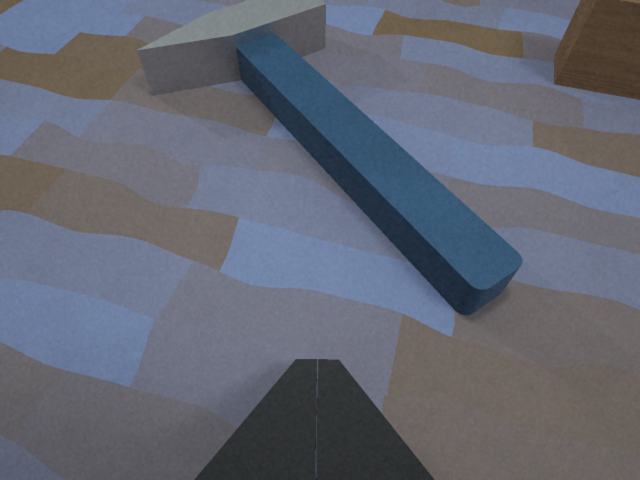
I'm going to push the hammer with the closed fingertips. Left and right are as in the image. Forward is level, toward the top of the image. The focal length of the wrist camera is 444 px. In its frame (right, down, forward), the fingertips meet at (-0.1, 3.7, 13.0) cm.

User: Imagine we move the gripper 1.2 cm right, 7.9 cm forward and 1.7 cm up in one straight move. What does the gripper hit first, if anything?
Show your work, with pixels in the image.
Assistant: Path of the gripper's tip: (317, 366) to (352, 136)
Height above the table: 1.2 cm to 2.9 cm
Nothing is in the way.
Answer: Nothing
